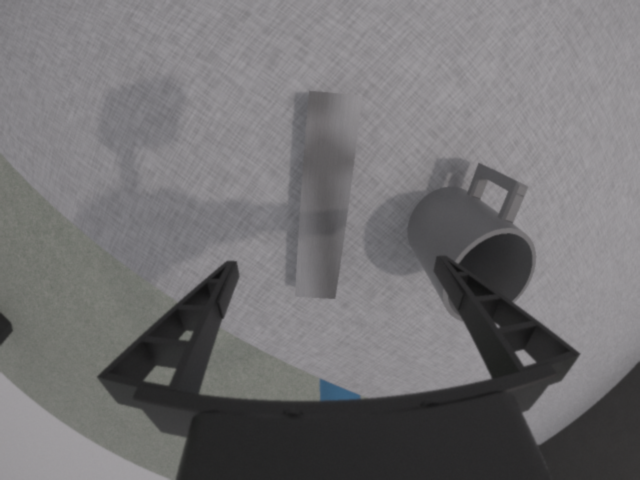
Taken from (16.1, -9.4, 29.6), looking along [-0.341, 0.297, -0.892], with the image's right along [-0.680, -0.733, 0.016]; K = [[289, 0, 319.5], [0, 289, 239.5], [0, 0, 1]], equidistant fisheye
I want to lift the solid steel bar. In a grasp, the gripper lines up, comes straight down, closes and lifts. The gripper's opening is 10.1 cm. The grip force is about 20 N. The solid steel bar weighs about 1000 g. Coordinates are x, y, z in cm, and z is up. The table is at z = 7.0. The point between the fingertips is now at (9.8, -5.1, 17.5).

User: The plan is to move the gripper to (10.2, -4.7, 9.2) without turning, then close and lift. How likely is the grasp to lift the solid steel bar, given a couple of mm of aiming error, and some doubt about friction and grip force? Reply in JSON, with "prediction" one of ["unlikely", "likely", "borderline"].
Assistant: {"prediction": "borderline"}

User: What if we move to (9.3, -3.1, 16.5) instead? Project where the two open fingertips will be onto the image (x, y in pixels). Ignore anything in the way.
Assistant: (228, 284) and (404, 280)

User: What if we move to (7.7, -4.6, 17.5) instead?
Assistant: (263, 298) and (444, 291)

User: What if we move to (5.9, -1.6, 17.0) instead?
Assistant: (255, 334) and (415, 329)

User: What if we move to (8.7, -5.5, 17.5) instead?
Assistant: (260, 277) and (450, 271)

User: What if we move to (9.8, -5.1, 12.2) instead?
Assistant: (256, 225) and (406, 222)

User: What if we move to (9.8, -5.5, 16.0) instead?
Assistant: (249, 248) and (430, 244)

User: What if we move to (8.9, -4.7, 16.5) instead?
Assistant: (250, 272) and (429, 267)

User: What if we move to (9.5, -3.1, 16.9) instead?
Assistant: (224, 284) and (405, 280)
